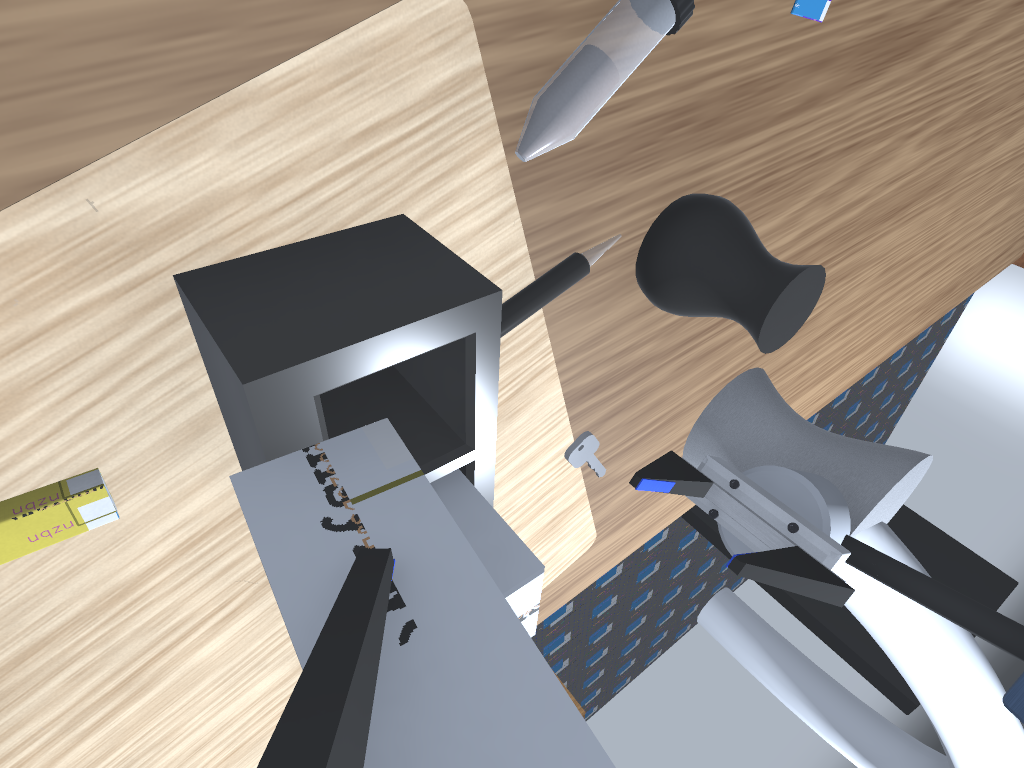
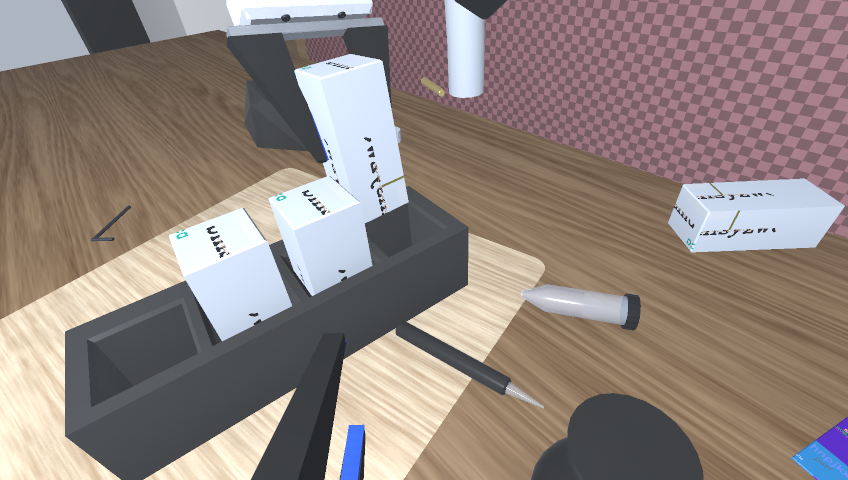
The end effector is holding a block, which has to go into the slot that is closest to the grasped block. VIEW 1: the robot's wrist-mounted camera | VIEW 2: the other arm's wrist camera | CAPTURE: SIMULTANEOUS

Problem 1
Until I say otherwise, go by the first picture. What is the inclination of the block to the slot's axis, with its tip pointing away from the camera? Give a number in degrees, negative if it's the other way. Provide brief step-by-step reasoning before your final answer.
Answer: Tip at [322, 492]
50 mm back along its center line: [411, 671]
If it were straight, that would be at [429, 655]
The difference has a component of 1.2 px further from the camera
At about 2.09 px/mm, that's 1.2 / 2.09 = 0.6 mm
Its back end leans asin(0.6 / 50) = 1° that way, so its tip points nearer to the camera
=> -1
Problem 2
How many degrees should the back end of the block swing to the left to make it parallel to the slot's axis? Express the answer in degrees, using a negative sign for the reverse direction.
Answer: -5
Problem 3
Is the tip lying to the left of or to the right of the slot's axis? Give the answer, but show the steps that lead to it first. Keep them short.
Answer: Tip at [322, 492], slot at [406, 427]
Gap along the axis ≈ 4.3 mm
Pushed straight in, it lands at [314, 480]
Its miss has a component of 105.4 px to the left
Scale that way ≈ 4.04 px/mm
Offset = 105.4 / 4.04 = 26.1 mm
=> left
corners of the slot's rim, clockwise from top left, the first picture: [323, 399], [469, 340], [469, 447], [345, 509]
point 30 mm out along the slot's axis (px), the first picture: [470, 501]
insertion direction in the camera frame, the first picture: [-0.60, -0.54, 0.59]
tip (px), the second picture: [371, 204]
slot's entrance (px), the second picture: [399, 225]
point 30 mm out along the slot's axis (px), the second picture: [394, 184]
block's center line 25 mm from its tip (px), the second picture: [363, 170]
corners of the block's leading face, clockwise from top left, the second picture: [337, 205], [380, 186], [406, 203], [361, 225]
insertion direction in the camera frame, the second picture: [0.06, 0.78, 0.62]
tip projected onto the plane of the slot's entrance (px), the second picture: [372, 209]
